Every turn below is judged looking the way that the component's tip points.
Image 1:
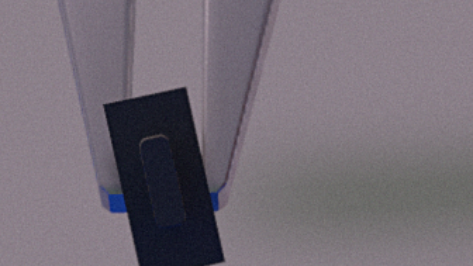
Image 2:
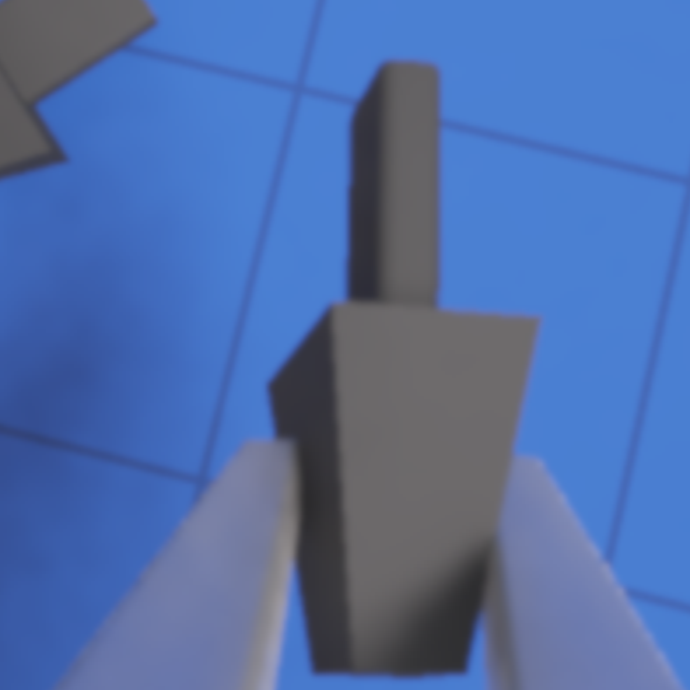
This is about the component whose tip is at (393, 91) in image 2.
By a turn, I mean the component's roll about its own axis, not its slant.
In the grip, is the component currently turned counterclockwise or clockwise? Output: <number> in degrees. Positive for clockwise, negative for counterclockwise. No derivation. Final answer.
11.8

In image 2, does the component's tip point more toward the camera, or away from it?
Away

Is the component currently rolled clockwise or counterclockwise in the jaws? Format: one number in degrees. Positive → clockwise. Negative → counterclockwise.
11.8
